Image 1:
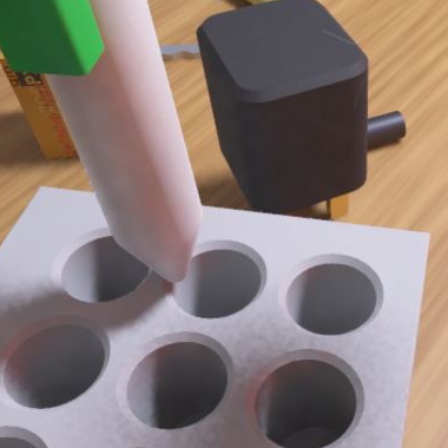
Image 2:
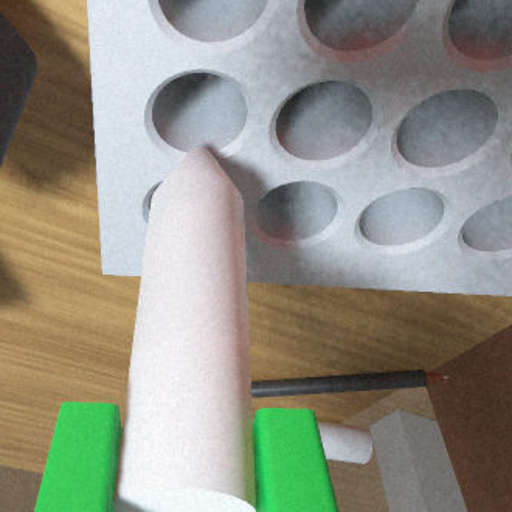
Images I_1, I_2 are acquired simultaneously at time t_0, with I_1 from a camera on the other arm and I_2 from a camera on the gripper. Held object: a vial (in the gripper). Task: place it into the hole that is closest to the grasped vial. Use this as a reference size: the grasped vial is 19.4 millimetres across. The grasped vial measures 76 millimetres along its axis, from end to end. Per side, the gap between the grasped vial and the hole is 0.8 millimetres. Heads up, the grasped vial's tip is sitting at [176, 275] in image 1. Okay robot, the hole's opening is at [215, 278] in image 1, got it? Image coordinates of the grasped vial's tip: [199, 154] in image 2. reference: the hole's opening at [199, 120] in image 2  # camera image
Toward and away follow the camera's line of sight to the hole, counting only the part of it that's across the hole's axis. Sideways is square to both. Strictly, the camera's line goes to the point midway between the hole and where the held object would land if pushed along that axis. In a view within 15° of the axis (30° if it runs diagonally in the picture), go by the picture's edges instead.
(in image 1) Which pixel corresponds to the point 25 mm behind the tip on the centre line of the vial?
[148, 194]
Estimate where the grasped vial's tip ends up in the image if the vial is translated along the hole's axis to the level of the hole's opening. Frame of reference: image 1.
[176, 275]
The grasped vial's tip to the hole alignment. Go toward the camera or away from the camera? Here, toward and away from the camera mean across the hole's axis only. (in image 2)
toward
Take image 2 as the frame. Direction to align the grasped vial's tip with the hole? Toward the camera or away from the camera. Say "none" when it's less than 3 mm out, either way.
toward
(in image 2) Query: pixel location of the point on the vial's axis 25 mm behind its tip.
[195, 234]
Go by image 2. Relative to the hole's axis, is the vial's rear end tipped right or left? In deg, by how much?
left, 2°
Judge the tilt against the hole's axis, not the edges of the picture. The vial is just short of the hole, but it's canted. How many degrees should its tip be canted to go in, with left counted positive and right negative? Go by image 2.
+2°
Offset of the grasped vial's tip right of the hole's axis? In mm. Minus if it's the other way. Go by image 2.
0
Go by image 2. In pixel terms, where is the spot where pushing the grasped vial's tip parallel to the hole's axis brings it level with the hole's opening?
[199, 154]
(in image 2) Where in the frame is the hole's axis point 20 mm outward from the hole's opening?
[200, 179]
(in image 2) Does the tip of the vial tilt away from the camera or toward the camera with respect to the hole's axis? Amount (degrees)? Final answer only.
toward, 1°
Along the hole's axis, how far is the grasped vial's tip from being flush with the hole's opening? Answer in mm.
0 mm
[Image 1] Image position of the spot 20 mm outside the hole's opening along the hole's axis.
[199, 218]
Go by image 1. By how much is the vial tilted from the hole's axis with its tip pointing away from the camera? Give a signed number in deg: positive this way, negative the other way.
-3
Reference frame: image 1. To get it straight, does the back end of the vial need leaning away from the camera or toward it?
Toward the camera
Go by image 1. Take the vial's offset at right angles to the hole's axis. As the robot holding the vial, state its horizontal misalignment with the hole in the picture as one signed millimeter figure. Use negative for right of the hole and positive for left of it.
+8 mm
